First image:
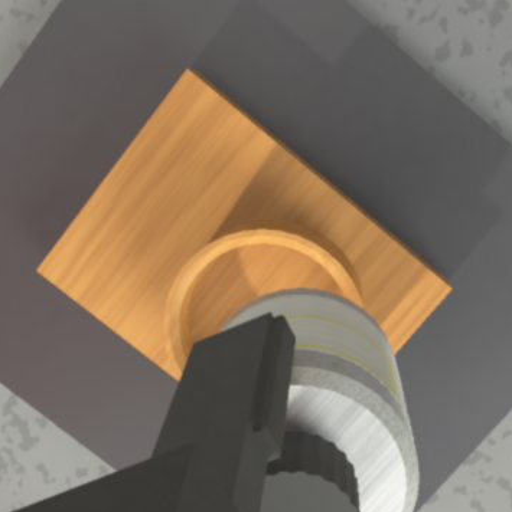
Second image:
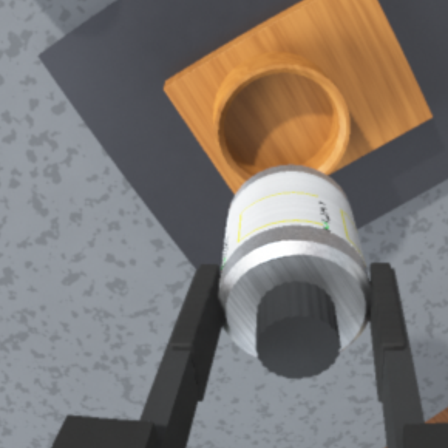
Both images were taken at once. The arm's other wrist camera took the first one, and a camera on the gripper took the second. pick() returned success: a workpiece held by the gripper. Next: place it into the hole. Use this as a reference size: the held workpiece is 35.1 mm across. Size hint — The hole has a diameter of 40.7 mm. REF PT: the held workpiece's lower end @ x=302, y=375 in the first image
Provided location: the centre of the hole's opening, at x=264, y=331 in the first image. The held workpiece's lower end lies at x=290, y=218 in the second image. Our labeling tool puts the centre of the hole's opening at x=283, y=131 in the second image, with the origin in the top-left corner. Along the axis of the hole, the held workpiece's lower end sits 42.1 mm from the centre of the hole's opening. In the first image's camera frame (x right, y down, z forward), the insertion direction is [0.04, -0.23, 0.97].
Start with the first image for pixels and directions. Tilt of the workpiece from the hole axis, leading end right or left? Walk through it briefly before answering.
Leading end at x=302, y=375
30 mm back along its center line: x=298, y=444
If it were straight, that would be at x=288, y=427
The difference has a component of 9.1 px right
At about 6.44 px/mm, that's 9.1 / 6.44 = 1.4 mm
Its back end leans asin(1.4 / 30) = 3° that way, so its leading end points left
So: left

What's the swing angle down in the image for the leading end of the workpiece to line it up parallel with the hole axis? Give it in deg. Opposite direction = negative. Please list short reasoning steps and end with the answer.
Leading end at x=302, y=375
30 mm back along its center line: x=298, y=444
If it were straight, that would be at x=288, y=427
The difference has a component of 17.2 px down in the image
At about 6.1 px/mm, that's 17.2 / 6.1 = 2.8 mm
Its back end leans asin(2.8 / 30) = 5° that way, so its leading end points up in the image
So: 5

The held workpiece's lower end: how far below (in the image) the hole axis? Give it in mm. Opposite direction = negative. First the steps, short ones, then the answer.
Leading end at x=302, y=375, hole at x=264, y=331
Gap along the axis ≈ 42.1 mm
Pushed straight in, it lands at x=315, y=326
Its miss has a component of 5.3 px up in the image
Scale that way ≈ 4.18 px/mm
Offset = 5.3 / 4.18 = 1.3 mm
So: -1.3
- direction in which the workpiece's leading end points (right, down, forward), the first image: [-0.01, -0.32, 0.95]
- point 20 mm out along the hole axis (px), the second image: x=290, y=152
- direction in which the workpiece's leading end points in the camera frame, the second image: [-0.07, -0.47, 0.88]
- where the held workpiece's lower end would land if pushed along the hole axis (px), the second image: x=274, y=162
